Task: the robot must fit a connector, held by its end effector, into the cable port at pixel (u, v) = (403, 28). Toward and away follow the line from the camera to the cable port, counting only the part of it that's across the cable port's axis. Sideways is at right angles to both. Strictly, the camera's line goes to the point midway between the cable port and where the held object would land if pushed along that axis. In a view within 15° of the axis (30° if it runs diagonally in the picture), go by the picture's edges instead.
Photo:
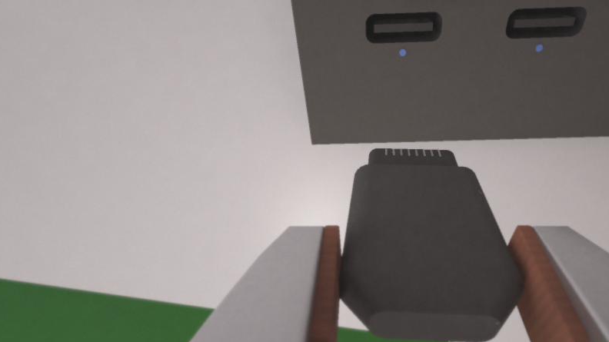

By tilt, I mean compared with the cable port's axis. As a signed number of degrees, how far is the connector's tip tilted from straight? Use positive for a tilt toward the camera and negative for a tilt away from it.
-2°
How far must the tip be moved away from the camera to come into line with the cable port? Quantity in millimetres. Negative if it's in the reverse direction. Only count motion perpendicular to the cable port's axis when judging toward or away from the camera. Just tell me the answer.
-24.2
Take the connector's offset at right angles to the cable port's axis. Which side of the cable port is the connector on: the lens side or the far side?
the far side
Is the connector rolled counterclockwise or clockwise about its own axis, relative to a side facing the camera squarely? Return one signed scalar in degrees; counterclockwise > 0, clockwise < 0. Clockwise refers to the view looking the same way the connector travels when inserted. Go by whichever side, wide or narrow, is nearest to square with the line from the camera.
-12
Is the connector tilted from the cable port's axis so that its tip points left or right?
Right
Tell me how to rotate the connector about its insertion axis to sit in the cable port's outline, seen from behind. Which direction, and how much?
Counterclockwise, 2 degrees
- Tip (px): [410, 160]
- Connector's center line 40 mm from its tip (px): [426, 278]
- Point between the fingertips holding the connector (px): [423, 242]
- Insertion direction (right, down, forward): [0.00, -0.61, 0.79]
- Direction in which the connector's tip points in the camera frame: [0.05, -0.60, 0.80]
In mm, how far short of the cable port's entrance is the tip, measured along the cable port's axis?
Unclear from nearly end-on: about 29 to 41 mm. A look from the side would help.
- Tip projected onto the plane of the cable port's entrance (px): [399, 112]
